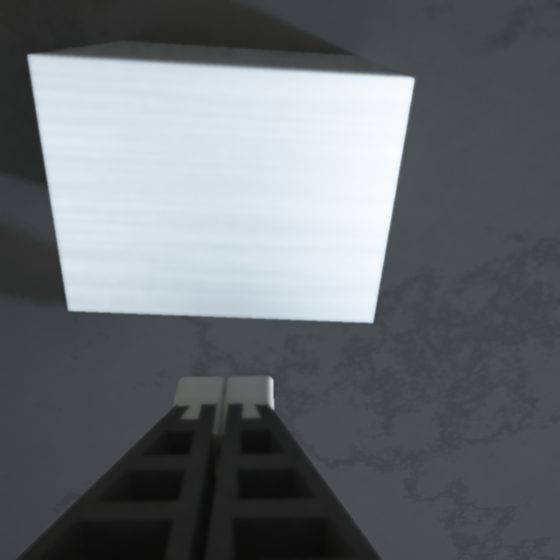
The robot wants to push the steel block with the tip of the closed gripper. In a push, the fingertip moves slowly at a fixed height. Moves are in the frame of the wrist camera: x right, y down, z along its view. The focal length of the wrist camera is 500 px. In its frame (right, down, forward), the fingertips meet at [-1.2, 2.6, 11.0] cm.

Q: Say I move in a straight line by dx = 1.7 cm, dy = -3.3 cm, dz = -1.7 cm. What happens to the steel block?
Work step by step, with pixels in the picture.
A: The push goes from [227, 398] to [311, 243].
In the picture, it goes mostly up.
The center of mass is at [233, 165]. Projected to the push's height, it's at [230, 178].
The push's line passes right of the center of mass.
Pushing up, right of the center of mass, turns it counterclockwise.
Answer: It slides, and turns counterclockwise by about 15° (seen from above).

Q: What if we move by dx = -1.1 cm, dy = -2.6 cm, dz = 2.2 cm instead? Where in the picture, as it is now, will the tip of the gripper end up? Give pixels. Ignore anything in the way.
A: [195, 278]
